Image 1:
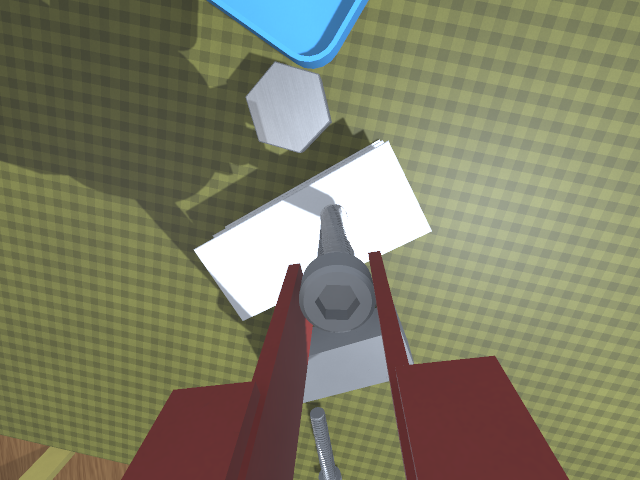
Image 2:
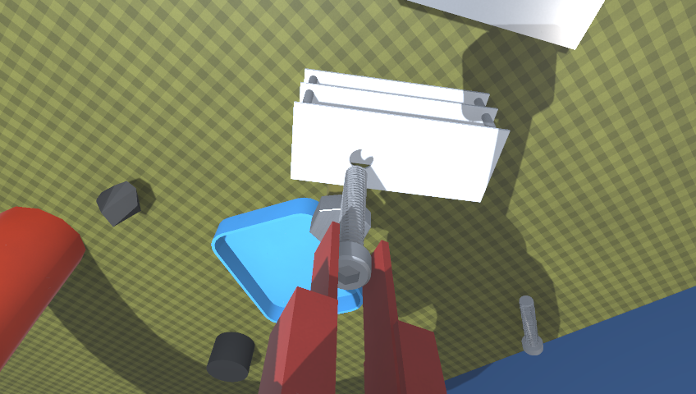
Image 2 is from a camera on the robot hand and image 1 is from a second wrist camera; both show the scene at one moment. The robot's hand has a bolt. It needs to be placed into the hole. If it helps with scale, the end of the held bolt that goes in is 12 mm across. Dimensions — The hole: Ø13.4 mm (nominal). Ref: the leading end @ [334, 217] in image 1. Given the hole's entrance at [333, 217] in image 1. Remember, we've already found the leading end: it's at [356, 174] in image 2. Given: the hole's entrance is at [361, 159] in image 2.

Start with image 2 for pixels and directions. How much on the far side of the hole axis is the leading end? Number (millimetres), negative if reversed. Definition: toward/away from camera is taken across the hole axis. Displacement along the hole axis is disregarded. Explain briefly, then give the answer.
Image 2: leading end at [356, 174], hole at [361, 159]
Image 1: leading end at [334, 217], hole at [333, 217]
Let g be the gap along the axis, d the offset away from image 2's camera, and s the offset to the right in image 2
s ≈ -2.5 mm
In image 2 it looks 7.9 mm out along the axis: 0.54 g + 0.84 d + 0.01 s = 7.9
In image 1 it looks -0.1 mm out along the axis: 0.24 g - 0.67 d + 0.7 s = -0.1
Solving: g = 11.9 mm, d = 1.8 mm
=> 1.8
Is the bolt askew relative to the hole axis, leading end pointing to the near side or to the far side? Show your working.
Leading end at [356, 174]
50 mm back along its center line: [350, 234]
If it were straight, that would be at [353, 239]
The difference has a component of 5.0 px to the near side
At about 1.67 px/mm, that's 5.0 / 1.67 = 3.0 mm
Its tail end leans asin(3.0 / 50) = 3° that way, so its leading end points to the far side
=> Far side
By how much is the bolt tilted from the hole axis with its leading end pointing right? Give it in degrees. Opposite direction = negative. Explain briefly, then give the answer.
Leading end at [356, 174]
50 mm back along its center line: [350, 234]
If it were straight, that would be at [353, 239]
The difference has a component of 3.0 px left
At about 2.29 px/mm, that's 3.0 / 2.29 = 1.3 mm
Its tail end leans asin(1.3 / 50) = 1° that way, so its leading end points right
=> 1
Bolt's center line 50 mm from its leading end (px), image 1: [336, 261]
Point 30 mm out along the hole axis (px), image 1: [330, 234]
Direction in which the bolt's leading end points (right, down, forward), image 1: [0.03, -0.34, 0.94]
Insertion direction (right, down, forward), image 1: [0.09, -0.31, 0.95]
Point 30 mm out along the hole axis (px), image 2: [360, 192]
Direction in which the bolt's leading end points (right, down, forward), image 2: [0.07, -0.57, 0.82]
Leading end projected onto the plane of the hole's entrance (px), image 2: [356, 162]
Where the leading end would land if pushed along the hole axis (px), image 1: [335, 211]
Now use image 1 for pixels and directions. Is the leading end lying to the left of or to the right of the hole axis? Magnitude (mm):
Right, 0.9 mm
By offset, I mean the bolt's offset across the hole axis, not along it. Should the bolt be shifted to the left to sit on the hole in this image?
Yes
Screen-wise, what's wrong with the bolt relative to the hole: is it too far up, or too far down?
It's too far up on the screen.
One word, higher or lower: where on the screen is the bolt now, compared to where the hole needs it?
higher
